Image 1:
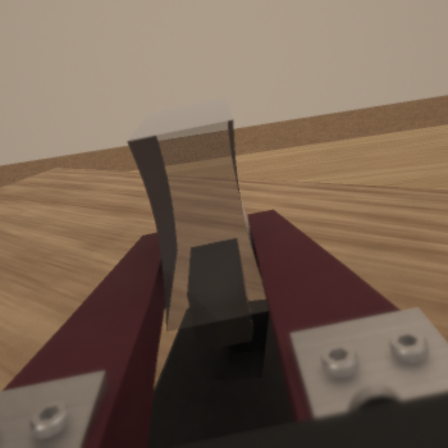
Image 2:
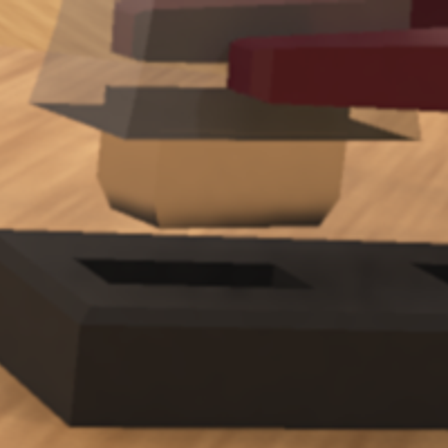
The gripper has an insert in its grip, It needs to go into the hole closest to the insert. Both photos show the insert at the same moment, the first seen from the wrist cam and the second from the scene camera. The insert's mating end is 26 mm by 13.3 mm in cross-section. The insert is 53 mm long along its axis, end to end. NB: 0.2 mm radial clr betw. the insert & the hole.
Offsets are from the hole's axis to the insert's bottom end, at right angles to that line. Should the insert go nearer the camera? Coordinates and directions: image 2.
No
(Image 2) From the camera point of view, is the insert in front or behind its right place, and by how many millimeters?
In front, 1.6 mm
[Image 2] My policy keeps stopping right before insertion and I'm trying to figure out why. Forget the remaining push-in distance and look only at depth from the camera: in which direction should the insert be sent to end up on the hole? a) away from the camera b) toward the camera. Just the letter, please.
a
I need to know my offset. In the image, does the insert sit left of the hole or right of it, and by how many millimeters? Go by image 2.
Right of it, 1.8 mm
